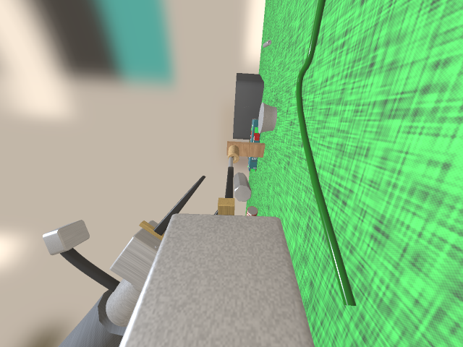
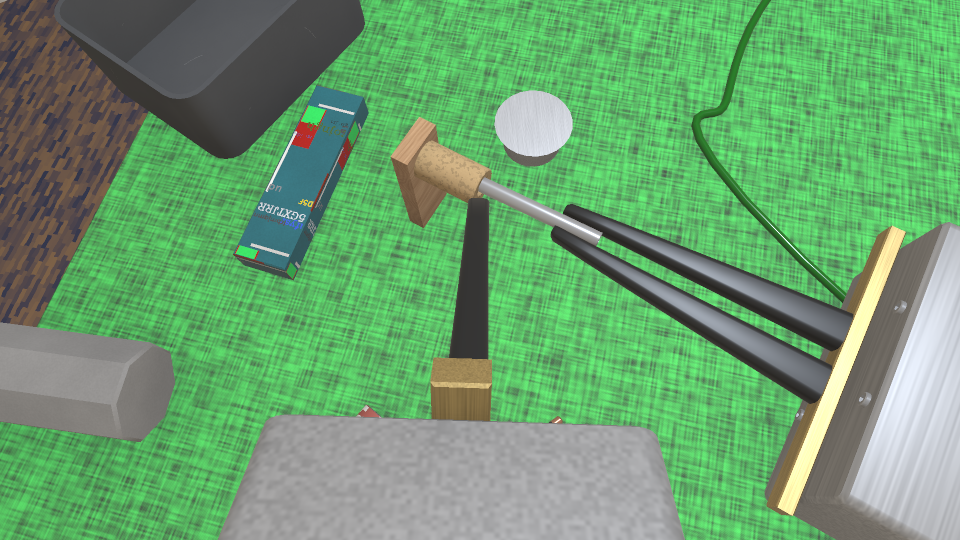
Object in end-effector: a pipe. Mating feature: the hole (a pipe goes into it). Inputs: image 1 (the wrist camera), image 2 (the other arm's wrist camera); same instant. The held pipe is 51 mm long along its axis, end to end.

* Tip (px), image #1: [230, 158]
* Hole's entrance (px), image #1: [233, 158]
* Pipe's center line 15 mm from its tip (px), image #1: [230, 164]
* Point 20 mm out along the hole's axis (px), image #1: [233, 166]
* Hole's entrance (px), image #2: [482, 187]
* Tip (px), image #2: [481, 184]
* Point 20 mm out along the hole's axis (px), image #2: [525, 209]
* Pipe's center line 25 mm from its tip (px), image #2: [538, 211]
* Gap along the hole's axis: 0.0 cm
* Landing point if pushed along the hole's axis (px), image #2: [481, 184]
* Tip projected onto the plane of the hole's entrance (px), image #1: [230, 158]
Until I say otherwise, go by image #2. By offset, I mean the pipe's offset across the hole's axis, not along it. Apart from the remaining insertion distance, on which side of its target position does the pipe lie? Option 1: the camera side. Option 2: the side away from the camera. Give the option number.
1
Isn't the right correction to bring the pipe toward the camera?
No
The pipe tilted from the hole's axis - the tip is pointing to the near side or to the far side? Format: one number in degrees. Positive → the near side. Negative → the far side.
2
